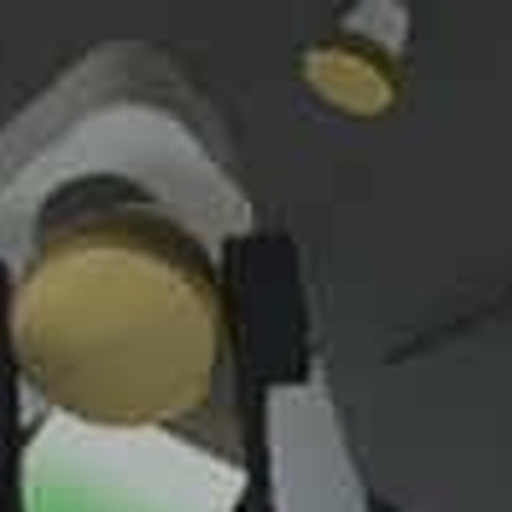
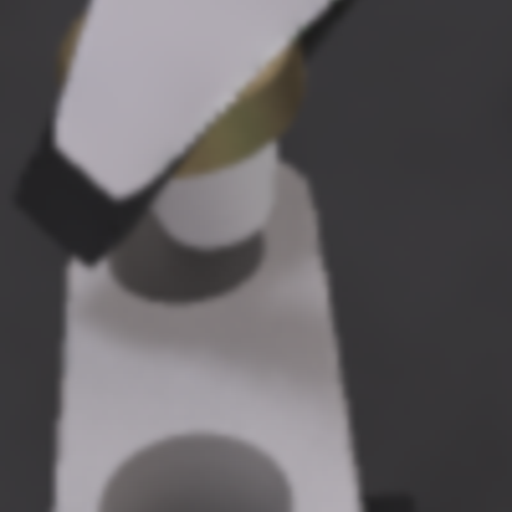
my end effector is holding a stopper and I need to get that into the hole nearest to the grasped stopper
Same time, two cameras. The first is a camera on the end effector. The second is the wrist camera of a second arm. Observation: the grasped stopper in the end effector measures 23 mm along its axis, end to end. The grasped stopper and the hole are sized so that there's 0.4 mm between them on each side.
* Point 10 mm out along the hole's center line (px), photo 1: x=99, y=272
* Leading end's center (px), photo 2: x=216, y=204
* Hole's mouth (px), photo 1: x=100, y=238
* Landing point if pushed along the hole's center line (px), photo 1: x=143, y=240
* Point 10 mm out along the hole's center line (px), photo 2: x=175, y=173
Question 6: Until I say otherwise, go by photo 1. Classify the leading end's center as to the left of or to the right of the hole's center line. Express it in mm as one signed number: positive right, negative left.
5.1
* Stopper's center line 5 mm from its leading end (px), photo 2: x=208, y=171
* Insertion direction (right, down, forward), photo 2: [0.08, 0.66, 0.75]
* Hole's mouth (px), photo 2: x=185, y=249
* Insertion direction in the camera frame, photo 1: [-0.02, -0.33, 0.94]
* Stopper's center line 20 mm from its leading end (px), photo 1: x=117, y=326
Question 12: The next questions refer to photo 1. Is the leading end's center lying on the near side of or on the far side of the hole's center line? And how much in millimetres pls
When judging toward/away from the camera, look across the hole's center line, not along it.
Far side, 0.5 mm
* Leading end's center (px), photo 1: x=143, y=249
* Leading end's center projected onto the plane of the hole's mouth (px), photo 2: x=218, y=224
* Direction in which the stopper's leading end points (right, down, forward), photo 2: [0.18, 0.55, 0.82]
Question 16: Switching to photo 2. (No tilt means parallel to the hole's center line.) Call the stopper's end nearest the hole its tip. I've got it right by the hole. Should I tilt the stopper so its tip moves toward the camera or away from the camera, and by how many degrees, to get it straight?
Tip toward the camera, 7.2°
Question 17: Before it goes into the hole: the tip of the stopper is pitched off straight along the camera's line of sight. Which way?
Away from the lens
